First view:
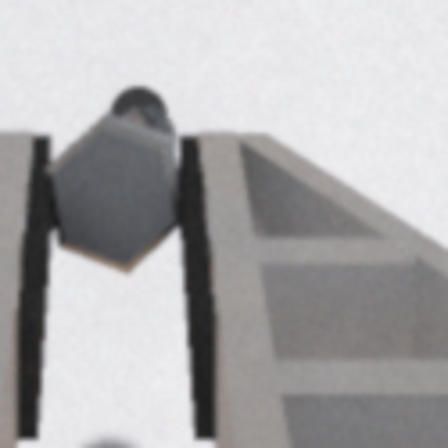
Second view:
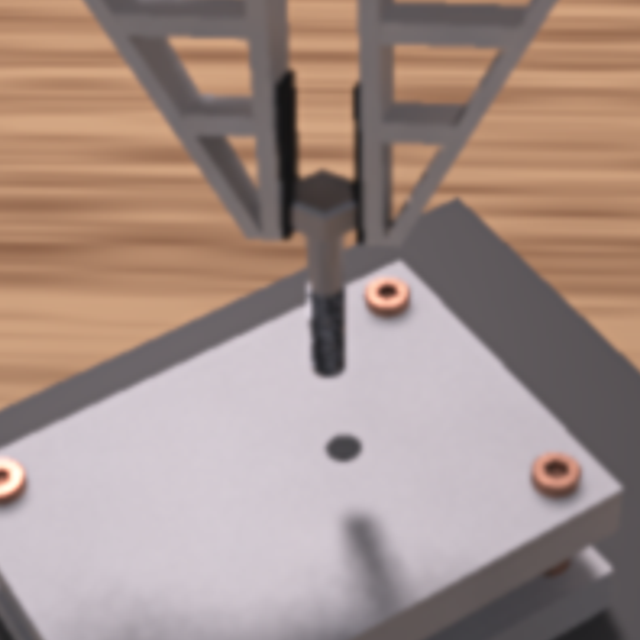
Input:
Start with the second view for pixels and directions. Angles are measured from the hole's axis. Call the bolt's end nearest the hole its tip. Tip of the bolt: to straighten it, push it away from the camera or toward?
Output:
Toward
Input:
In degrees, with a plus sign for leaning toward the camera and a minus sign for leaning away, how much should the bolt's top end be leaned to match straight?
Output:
-2°
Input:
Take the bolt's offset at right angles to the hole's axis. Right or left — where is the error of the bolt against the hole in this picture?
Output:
Left
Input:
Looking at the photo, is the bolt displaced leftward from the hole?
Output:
Yes
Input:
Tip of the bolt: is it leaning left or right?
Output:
Left.
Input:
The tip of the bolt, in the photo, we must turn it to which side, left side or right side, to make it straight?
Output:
right
